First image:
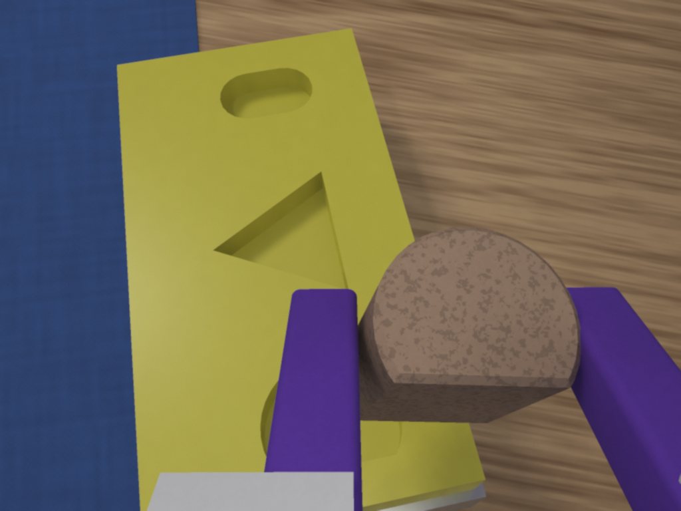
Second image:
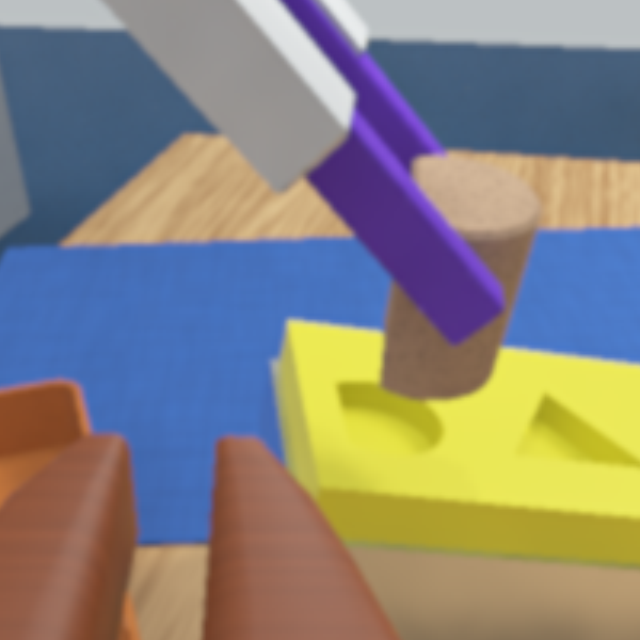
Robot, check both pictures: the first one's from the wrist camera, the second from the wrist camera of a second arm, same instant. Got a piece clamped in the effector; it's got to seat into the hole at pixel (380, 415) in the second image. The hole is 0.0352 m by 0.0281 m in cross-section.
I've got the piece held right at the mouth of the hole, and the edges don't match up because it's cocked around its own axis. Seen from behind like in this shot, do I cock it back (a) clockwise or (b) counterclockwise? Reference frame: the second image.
b
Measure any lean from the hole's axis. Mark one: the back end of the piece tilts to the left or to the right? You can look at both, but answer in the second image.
left
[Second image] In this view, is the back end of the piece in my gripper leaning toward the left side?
Yes
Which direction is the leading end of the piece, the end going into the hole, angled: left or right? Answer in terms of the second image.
right
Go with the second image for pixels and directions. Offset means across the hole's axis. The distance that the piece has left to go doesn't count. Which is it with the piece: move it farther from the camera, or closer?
Move it farther from the camera, 18.7 mm.
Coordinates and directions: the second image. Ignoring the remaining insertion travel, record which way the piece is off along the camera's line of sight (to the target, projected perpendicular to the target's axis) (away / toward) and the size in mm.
Toward, 18.7 mm
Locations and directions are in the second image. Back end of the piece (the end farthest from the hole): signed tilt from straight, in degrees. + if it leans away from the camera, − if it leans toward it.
-8°
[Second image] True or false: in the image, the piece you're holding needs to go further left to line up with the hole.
True
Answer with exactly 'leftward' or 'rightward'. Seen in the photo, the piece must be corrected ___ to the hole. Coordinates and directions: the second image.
leftward
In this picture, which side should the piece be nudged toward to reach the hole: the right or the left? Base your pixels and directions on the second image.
It should be nudged toward the left.
